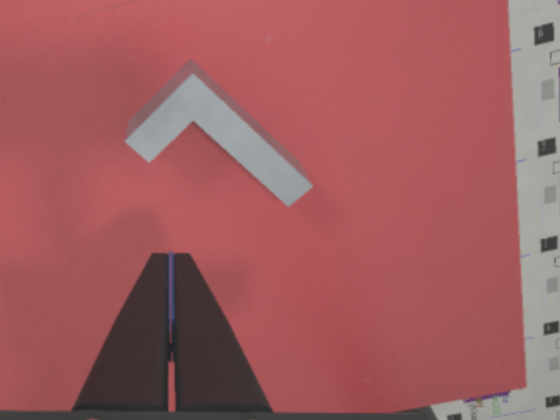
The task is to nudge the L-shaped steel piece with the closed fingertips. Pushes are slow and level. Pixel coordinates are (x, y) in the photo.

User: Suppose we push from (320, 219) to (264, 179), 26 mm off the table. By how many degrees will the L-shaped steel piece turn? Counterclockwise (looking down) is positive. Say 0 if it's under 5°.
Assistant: 0
